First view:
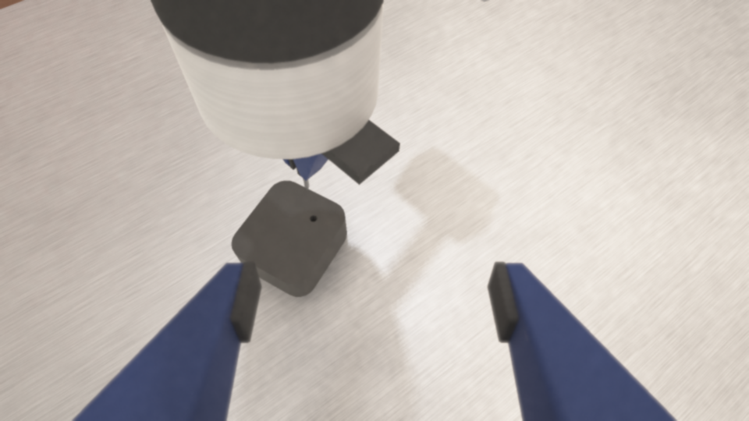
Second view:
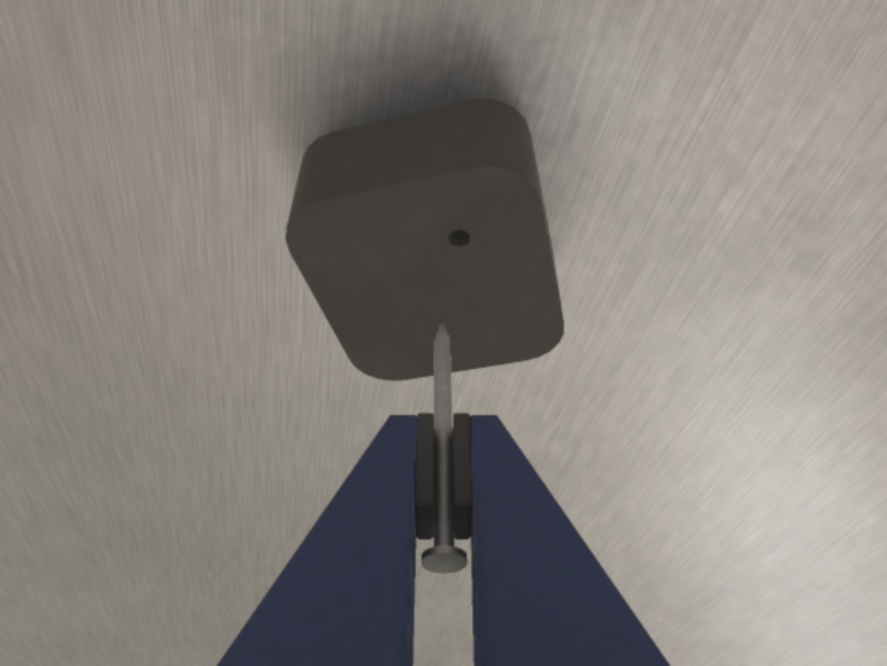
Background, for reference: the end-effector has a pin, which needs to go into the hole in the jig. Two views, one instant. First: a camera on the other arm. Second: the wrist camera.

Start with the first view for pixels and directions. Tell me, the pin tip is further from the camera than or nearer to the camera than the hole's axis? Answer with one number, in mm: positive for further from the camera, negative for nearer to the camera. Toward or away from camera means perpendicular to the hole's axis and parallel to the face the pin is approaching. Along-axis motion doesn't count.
4.3
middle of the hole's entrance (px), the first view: (313, 218)
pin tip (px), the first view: (307, 189)
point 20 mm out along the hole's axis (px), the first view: (309, 201)
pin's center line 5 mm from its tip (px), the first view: (306, 184)
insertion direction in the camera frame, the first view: [0.00, 0.48, 0.88]
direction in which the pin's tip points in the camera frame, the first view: [-0.02, 0.48, 0.88]
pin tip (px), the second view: (442, 323)
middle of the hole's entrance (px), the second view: (459, 238)
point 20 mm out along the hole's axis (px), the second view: (461, 313)
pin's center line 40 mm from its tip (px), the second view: (444, 543)
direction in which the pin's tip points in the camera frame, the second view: [-0.01, -0.73, 0.68]
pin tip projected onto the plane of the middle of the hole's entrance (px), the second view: (442, 227)
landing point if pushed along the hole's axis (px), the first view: (313, 211)
